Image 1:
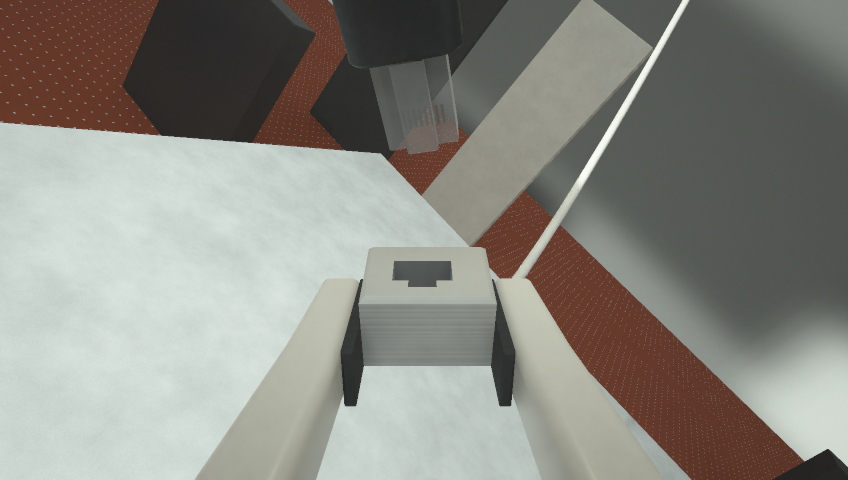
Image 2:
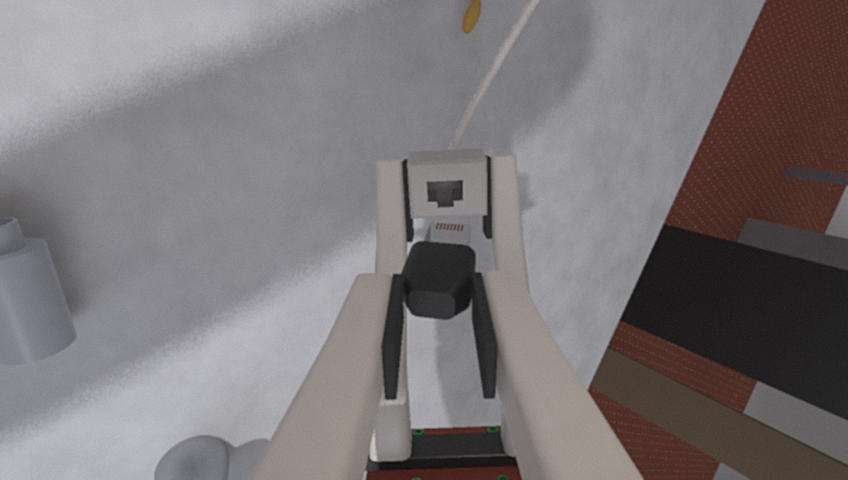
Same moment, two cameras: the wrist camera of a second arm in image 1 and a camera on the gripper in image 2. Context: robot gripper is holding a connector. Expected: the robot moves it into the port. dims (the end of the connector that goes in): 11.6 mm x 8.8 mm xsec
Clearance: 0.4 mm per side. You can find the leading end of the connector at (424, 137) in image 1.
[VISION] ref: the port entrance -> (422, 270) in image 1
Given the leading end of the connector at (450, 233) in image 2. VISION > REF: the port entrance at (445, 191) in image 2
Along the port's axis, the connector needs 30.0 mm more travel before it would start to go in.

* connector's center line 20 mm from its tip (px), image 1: (400, 14)
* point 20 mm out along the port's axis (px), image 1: (422, 182)
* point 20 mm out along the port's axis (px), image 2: (447, 209)
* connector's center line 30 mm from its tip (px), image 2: (433, 296)
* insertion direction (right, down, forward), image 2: [0.01, -0.38, 0.93]
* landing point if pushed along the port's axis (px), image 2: (446, 201)
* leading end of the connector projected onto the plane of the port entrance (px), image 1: (424, 280)

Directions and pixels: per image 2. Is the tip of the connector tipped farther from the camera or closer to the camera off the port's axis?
closer

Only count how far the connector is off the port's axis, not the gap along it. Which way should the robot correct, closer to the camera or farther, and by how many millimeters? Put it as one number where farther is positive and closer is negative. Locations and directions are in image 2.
-3.7 mm

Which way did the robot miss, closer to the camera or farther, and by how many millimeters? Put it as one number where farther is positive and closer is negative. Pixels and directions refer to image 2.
+3.7 mm

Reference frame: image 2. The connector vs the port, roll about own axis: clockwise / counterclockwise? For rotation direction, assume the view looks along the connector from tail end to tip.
clockwise

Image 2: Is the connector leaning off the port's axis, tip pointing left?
no

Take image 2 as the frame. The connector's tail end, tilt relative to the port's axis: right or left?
left
